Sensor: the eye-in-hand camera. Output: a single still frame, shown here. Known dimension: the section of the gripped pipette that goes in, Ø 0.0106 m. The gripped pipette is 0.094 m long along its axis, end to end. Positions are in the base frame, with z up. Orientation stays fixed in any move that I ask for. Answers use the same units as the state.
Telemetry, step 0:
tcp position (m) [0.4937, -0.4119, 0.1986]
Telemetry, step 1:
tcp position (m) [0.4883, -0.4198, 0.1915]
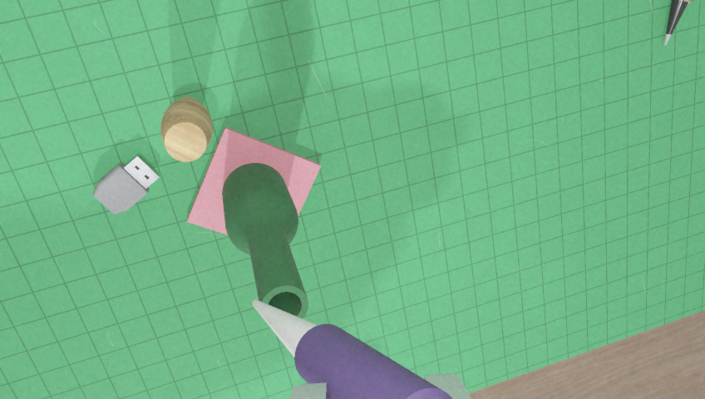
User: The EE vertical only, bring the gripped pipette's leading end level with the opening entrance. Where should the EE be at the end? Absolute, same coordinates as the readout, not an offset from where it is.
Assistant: [0.4883, -0.4198, 0.1828]
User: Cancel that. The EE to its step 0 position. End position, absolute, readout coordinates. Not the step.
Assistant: [0.4937, -0.4119, 0.1986]
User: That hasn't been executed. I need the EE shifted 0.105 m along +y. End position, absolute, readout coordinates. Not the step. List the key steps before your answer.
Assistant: Now at [0.4883, -0.4198, 0.1915]
Move by [0.0000, 0.1050, 0.0000]
x: 0.4883 + 0.0000 = 0.4883
y: -0.4198 + 0.1050 = -0.3148
z: 0.1915 + 0.0000 = 0.1915
=> [0.4883, -0.3148, 0.1915]
